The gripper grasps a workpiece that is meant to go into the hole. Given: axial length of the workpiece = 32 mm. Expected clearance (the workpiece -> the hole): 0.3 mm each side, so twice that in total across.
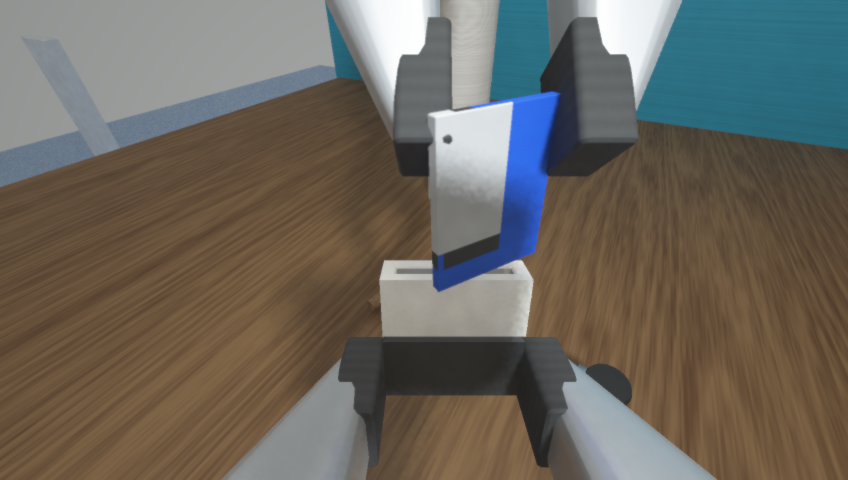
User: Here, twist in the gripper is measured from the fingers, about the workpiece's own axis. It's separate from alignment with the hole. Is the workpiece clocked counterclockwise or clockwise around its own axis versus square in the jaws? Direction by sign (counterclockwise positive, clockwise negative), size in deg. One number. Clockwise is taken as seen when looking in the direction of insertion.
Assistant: +29
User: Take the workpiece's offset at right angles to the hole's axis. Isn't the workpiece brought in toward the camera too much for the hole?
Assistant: Yes
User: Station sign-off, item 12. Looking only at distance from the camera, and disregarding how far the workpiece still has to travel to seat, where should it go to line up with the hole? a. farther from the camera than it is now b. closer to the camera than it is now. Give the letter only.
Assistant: a
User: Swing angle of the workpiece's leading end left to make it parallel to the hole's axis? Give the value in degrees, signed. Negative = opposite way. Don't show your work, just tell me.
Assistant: +1
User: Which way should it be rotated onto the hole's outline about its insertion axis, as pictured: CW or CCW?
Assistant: CW
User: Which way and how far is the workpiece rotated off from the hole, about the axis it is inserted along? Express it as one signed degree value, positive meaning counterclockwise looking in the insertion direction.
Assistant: +29°
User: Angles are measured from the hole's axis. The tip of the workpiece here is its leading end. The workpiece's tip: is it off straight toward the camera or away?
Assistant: Away, by 11°.
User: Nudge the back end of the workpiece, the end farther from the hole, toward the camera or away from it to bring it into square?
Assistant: Away from it
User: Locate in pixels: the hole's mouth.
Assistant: [454, 269]
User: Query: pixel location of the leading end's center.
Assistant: [486, 269]
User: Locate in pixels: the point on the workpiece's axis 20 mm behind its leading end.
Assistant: [493, 176]
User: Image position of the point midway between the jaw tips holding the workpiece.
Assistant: [504, 161]
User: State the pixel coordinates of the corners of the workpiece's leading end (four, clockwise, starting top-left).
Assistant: [432, 286], [527, 248], [534, 253], [438, 293]
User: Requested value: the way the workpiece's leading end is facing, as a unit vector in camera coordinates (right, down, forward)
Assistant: [0.04, 0.83, 0.55]
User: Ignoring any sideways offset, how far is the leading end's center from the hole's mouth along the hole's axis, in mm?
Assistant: 1.7 mm
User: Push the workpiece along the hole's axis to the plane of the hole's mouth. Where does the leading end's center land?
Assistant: [486, 276]
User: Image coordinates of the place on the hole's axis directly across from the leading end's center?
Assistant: [455, 262]
